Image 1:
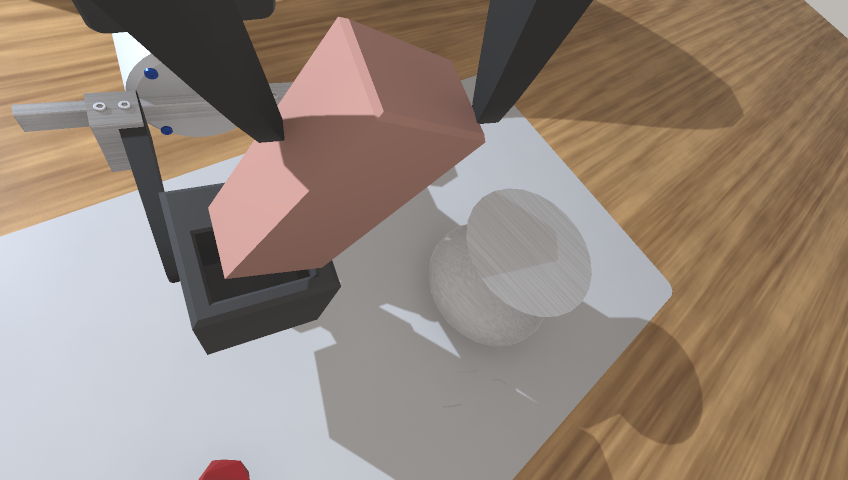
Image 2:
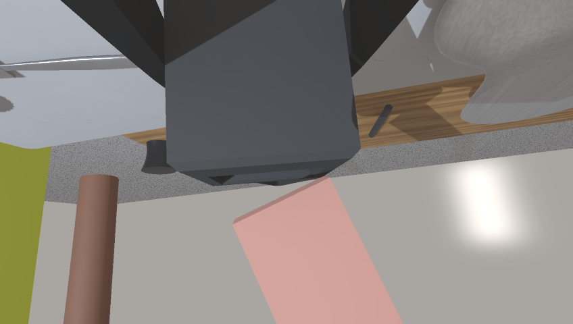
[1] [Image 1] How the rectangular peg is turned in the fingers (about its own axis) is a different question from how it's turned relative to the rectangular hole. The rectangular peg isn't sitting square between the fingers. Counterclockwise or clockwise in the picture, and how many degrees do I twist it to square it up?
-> Clockwise, 17°
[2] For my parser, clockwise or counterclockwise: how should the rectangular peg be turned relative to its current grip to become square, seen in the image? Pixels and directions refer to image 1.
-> clockwise
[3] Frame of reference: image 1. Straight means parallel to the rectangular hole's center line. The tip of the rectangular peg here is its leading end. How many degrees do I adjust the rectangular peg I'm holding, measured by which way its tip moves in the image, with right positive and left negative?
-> 20°
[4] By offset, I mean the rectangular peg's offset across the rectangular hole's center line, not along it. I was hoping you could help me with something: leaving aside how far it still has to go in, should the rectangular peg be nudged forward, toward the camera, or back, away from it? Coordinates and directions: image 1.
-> forward
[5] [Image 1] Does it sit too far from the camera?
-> Yes.
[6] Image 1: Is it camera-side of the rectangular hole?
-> No.
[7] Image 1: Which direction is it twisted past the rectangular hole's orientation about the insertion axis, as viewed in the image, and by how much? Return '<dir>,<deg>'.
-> clockwise,2
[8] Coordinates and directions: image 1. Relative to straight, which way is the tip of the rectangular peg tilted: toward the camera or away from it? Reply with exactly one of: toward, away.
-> toward
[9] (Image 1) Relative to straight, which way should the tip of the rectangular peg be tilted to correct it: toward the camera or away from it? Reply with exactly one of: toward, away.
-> away
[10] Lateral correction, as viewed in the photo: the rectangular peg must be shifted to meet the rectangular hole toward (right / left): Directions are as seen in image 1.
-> Left
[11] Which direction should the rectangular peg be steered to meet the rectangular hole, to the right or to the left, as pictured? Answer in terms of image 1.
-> It should be steered to the left.
